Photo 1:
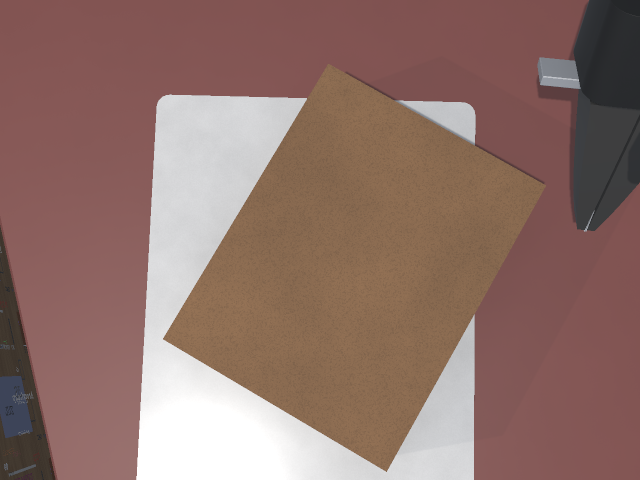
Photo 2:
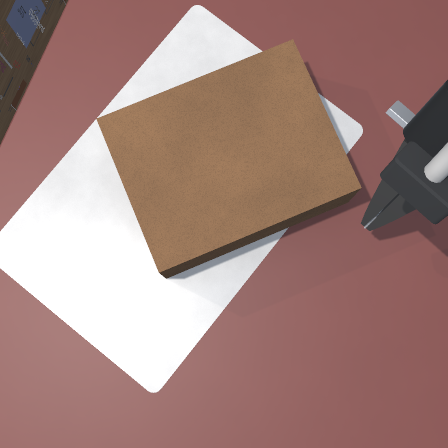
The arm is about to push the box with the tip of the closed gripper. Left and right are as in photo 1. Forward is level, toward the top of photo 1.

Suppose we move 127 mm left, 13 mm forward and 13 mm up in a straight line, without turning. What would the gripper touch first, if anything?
The box
